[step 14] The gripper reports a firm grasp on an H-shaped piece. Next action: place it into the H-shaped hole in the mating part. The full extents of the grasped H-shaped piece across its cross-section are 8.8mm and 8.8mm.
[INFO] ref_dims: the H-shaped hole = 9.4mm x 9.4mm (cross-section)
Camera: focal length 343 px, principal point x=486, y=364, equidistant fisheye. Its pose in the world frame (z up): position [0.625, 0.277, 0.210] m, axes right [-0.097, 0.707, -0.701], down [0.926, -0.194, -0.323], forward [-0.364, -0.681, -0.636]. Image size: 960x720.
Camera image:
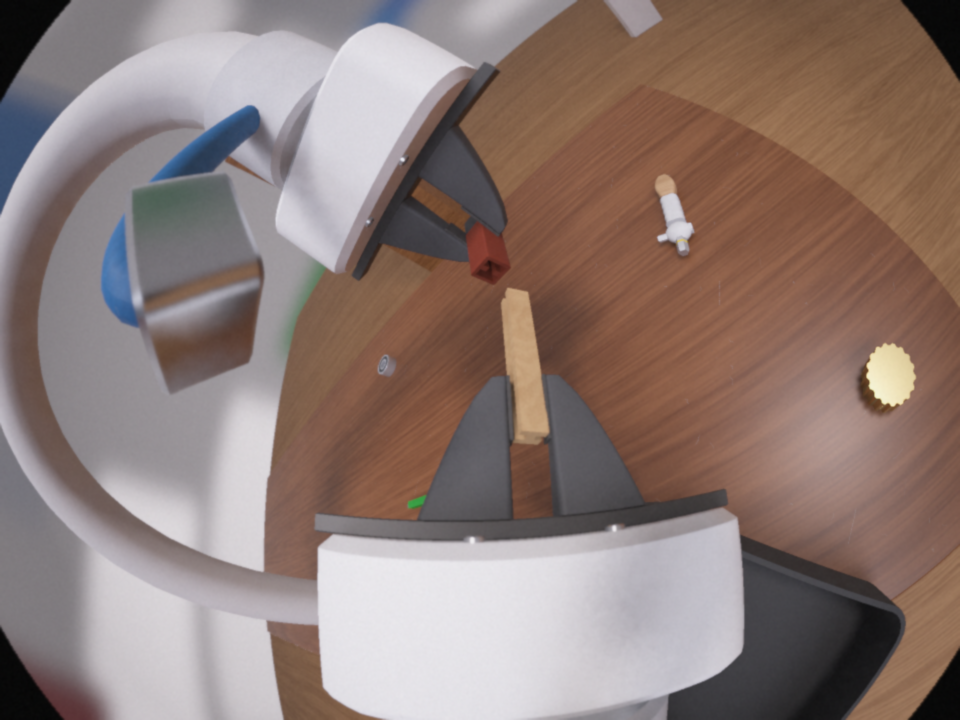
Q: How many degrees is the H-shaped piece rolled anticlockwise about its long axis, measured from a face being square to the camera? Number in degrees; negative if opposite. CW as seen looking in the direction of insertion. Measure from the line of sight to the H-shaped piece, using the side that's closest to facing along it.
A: -23.9
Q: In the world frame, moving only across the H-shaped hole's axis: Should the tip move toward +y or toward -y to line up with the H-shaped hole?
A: -y
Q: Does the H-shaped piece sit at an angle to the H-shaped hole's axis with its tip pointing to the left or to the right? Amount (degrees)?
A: 4.2 degrees right
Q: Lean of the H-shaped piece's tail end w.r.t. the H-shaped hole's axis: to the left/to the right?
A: Left
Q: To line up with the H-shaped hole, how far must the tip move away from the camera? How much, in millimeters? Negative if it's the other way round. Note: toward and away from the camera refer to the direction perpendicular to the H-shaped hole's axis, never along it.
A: -7.5
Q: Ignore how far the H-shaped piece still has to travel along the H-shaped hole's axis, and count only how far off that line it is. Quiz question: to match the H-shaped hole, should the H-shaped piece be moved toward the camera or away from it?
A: Toward it
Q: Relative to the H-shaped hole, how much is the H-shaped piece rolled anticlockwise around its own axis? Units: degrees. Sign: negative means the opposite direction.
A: 20.0
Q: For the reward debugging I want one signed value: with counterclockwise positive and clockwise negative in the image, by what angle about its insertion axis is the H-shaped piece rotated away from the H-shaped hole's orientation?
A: 20.0°
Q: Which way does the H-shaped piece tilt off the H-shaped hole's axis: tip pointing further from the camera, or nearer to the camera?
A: Further
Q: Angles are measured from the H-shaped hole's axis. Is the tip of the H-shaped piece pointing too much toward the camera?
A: No
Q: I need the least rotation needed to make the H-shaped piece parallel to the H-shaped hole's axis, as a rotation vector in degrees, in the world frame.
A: [-2, 7, 0]
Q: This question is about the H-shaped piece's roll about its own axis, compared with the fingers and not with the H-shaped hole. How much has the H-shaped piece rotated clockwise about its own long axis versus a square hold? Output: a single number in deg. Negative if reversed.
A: 15.6
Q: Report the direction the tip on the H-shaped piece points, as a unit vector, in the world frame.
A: [-0.96, -0.27, -0.11]
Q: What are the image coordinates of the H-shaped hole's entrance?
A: x=491, y=271
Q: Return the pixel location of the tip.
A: x=514, y=297
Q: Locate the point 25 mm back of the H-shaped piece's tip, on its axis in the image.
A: x=519, y=342
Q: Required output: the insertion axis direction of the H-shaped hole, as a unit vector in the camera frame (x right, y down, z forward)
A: [-0.12, -0.84, 0.52]
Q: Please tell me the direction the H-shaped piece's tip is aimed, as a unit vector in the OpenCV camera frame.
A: [-0.03, -0.80, 0.60]
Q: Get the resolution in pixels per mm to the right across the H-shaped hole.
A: 2.4
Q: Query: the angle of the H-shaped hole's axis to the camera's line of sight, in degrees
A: 43.3
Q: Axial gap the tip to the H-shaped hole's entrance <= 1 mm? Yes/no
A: No
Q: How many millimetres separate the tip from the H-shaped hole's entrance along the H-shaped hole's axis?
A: 10.9 mm
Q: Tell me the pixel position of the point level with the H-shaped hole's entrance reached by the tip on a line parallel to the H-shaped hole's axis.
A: x=510, y=279
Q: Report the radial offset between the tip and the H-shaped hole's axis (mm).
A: 10.4
